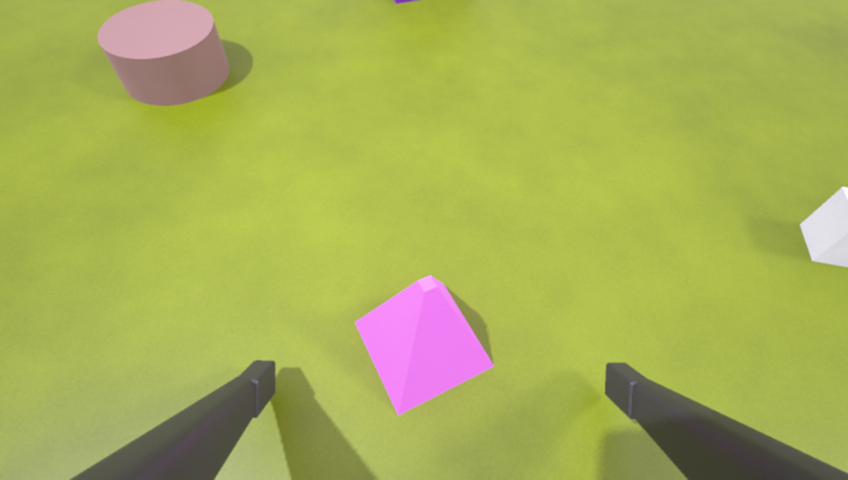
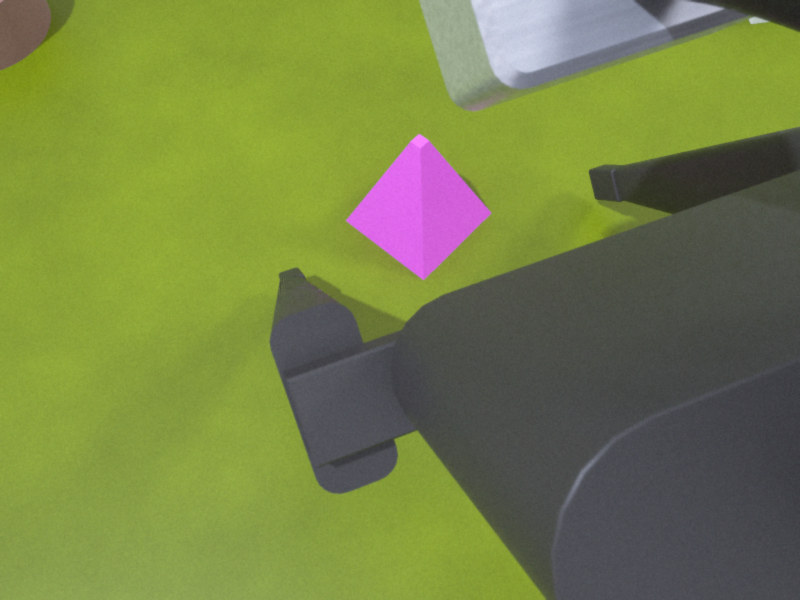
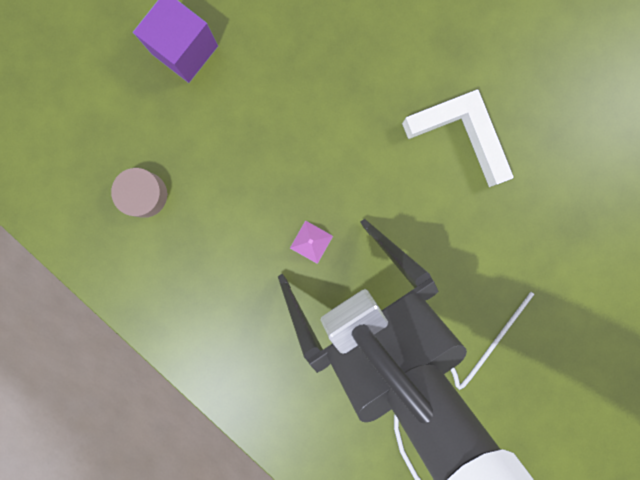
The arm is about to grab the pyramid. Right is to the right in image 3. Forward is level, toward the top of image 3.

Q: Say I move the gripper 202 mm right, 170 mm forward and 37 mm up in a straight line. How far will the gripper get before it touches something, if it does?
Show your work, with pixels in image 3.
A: Path of the gripper's tip: [323, 250] to [529, 76]
Height above the table: 8 mm to 45 mm
After 36 mm, a finger hits the pyramid at [308, 251].
Answer: About 36 mm
